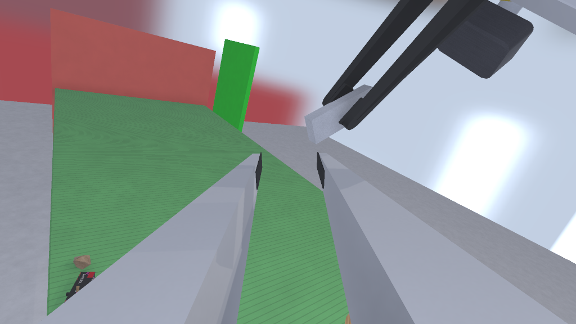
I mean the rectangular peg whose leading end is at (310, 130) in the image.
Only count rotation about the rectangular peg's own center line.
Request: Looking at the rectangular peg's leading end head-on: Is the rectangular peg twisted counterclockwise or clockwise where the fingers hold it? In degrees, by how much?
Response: counterclockwise, 26 deg
